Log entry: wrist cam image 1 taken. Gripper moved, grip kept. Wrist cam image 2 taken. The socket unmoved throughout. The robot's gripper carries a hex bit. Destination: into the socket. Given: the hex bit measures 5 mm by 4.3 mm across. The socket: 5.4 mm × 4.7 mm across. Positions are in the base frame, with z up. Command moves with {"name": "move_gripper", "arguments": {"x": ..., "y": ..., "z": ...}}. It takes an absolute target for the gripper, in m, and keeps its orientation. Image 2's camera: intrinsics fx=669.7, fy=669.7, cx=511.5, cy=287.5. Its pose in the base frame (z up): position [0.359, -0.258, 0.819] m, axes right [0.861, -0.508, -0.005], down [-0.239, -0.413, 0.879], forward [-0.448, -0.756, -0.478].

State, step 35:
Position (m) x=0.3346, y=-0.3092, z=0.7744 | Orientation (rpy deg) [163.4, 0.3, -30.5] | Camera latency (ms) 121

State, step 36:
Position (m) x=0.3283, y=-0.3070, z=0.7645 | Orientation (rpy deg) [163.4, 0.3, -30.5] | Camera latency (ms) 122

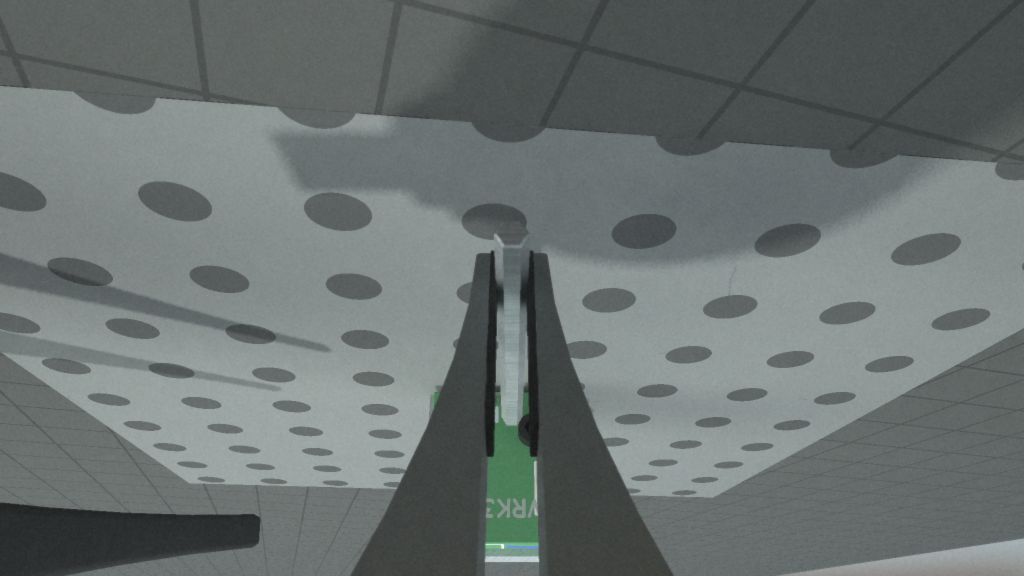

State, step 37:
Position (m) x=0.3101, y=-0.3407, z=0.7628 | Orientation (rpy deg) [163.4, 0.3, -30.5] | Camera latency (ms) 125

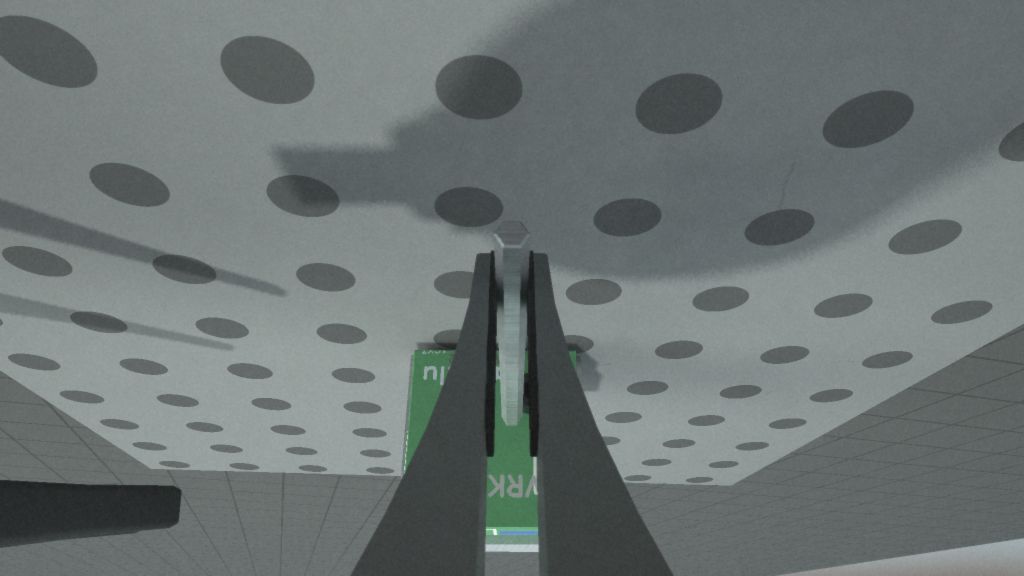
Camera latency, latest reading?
125 ms
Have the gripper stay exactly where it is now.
{"name": "move_gripper", "arguments": {"x": 0.3101, "y": -0.3407, "z": 0.7628}}
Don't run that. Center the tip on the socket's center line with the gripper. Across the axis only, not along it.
{"name": "move_gripper", "arguments": {"x": 0.3145, "y": -0.3433, "z": 0.7541}}
